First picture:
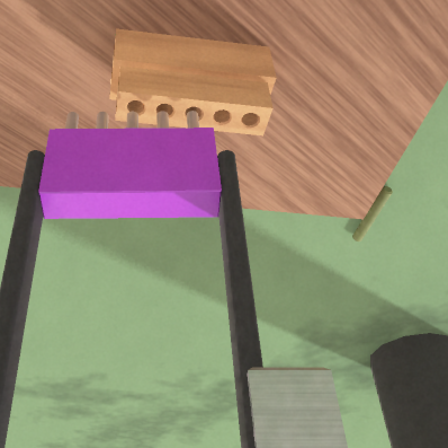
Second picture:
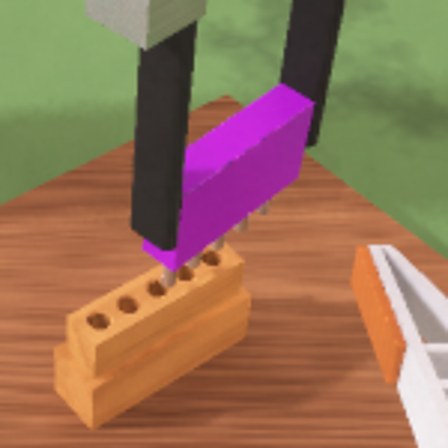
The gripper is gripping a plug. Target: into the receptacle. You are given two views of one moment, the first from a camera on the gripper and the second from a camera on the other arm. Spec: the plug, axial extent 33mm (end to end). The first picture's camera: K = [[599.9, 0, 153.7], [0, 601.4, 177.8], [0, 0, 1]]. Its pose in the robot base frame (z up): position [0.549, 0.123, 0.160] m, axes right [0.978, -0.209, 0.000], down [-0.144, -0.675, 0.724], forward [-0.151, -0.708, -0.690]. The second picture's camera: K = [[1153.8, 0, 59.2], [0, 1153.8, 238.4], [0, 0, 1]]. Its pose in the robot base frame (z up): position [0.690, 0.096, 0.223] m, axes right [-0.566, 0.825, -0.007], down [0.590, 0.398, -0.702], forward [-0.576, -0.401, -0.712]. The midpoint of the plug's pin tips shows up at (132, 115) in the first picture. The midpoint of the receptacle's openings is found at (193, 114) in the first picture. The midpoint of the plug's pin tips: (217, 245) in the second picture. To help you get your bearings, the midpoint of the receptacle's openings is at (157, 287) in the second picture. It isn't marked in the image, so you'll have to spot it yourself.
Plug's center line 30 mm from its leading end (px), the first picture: (130, 196)
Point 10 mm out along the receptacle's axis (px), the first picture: (195, 139)
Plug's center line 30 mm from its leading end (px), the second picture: (233, 146)
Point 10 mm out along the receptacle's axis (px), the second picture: (160, 256)
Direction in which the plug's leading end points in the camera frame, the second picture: [-0.01, 0.68, 0.74]
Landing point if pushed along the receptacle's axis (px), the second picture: (215, 255)
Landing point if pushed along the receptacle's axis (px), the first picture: (132, 107)
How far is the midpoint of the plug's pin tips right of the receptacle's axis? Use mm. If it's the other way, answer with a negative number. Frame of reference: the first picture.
-16.5
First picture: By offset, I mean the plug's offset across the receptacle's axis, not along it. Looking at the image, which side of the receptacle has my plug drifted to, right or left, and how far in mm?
Left, 16.5 mm
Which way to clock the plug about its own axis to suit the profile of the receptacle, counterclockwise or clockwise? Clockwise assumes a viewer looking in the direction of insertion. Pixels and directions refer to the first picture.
Clockwise
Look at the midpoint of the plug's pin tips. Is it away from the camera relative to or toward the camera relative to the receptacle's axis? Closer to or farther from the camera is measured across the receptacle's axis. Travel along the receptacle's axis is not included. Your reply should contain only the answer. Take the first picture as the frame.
Toward
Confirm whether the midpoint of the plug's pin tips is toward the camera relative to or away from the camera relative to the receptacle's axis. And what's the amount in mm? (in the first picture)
Toward, 2.8 mm
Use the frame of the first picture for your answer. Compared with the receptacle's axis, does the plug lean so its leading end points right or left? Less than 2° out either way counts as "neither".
neither
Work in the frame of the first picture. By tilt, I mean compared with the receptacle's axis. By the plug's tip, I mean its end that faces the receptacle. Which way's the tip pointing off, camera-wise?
Away from the camera.
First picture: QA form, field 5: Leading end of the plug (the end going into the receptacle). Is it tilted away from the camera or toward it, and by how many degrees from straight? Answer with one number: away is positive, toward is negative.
2°
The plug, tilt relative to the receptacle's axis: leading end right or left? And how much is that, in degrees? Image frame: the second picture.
Left, 1°
